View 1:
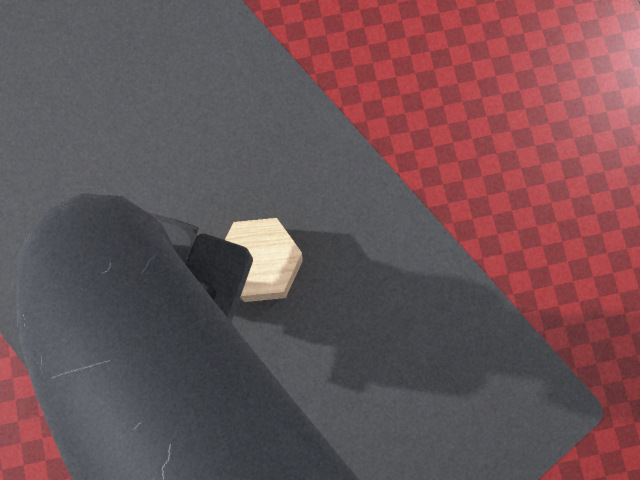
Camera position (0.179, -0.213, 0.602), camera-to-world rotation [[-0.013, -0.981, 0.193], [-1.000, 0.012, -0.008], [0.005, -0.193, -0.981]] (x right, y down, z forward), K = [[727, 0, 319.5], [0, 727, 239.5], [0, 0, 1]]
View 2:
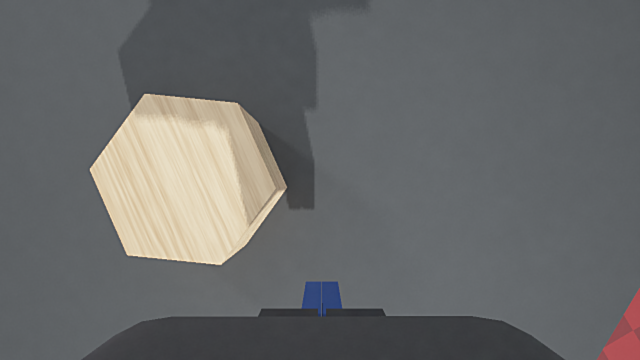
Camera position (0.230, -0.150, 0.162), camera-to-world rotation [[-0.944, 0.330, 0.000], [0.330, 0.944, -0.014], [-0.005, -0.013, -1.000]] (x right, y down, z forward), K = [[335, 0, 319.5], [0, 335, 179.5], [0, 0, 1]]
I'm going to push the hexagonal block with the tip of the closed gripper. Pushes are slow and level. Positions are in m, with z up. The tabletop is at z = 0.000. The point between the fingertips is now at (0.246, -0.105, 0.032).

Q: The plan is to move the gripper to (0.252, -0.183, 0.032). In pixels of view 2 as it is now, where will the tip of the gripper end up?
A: (239, 124)

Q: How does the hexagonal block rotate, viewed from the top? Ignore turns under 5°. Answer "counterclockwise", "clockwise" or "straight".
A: counterclockwise

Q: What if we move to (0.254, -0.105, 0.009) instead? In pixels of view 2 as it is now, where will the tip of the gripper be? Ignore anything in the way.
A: (304, 295)

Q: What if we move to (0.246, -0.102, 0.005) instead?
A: (323, 293)

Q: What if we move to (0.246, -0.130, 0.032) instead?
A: (300, 247)

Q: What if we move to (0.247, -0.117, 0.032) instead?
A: (308, 278)

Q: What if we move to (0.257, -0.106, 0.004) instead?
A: (297, 292)
